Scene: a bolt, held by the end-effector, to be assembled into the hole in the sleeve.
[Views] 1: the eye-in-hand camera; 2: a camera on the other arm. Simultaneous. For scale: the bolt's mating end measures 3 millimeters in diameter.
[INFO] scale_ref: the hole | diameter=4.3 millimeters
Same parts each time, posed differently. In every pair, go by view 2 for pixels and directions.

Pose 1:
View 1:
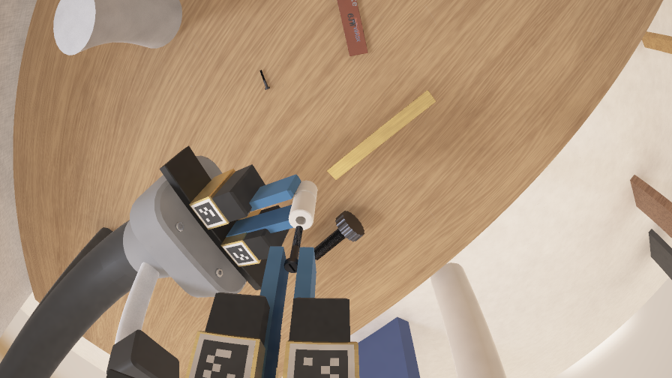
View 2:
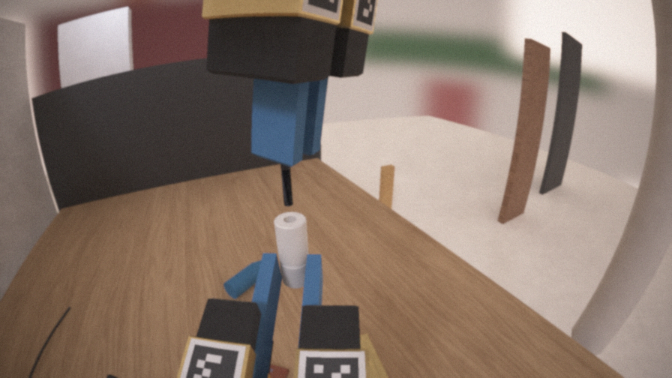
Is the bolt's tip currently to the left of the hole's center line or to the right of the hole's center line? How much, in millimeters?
0.0 mm
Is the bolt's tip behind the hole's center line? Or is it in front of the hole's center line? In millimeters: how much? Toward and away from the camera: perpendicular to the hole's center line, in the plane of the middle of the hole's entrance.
0.0 mm
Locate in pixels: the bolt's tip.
(288, 204)
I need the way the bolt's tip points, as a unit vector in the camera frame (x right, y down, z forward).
[0.00, 0.91, 0.42]

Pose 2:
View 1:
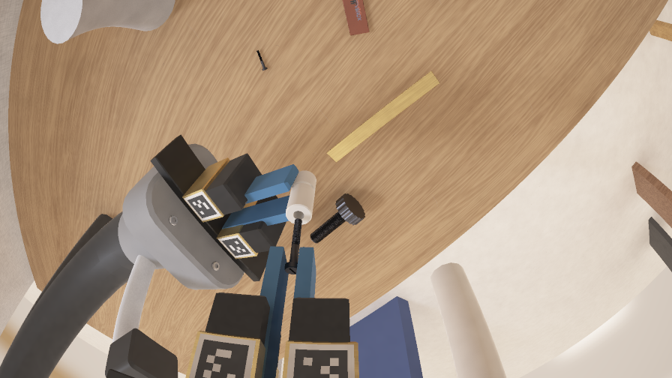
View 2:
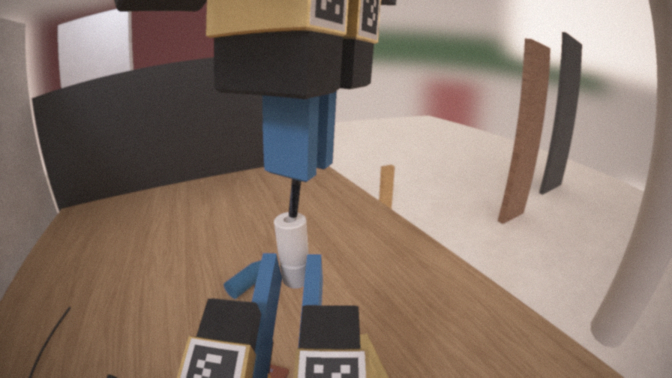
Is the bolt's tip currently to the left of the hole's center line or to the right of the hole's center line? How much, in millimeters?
right, 1.0 mm
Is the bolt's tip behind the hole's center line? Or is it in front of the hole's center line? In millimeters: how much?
in front, 0.7 mm
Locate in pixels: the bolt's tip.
(292, 215)
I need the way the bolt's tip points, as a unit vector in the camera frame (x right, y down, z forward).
[-0.17, 0.86, 0.49]

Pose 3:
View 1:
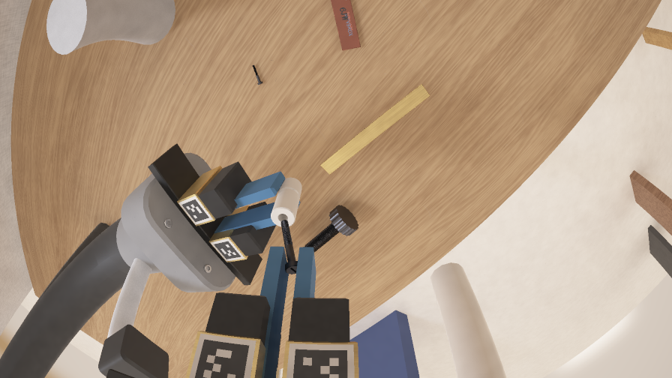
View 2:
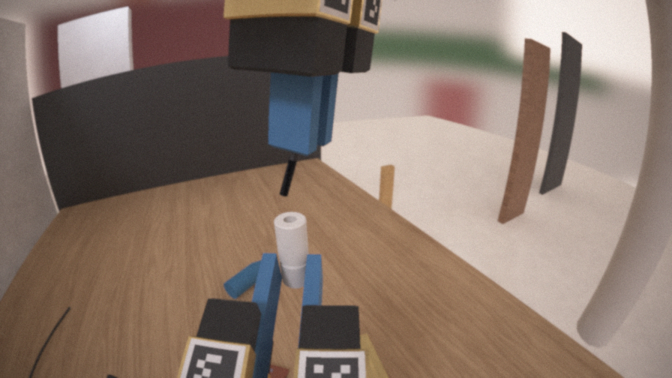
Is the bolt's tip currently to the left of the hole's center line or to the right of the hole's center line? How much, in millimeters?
left, 1.3 mm
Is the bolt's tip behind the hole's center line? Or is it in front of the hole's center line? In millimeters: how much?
behind, 3.6 mm
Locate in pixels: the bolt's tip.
(283, 195)
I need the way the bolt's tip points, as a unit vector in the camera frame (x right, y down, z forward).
[-0.30, 0.92, 0.26]

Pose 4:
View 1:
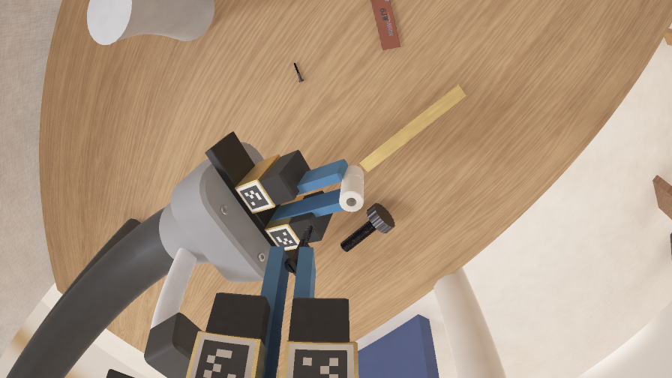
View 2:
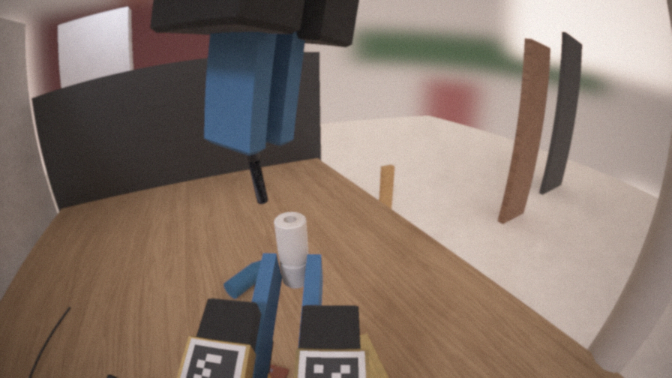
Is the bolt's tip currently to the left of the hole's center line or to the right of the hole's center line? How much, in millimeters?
left, 7.1 mm
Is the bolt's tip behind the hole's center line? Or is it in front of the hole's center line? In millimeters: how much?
in front, 14.0 mm
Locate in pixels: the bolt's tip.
(262, 201)
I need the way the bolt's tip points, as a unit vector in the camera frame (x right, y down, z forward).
[0.04, 0.83, 0.55]
